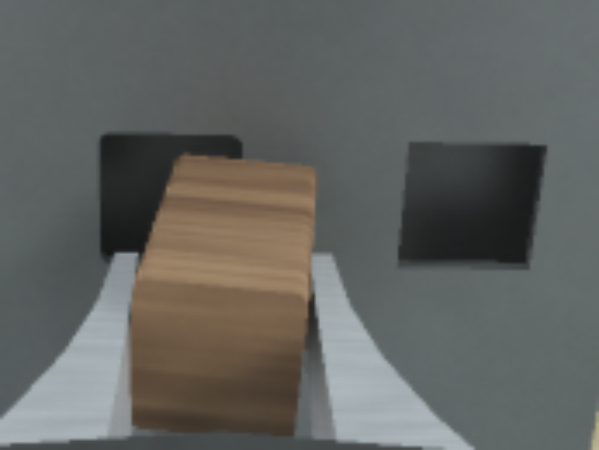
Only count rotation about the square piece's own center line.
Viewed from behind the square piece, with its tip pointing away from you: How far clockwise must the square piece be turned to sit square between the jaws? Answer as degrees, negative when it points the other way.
-3.2

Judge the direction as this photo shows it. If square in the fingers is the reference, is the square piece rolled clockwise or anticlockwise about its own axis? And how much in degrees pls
3.2° clockwise
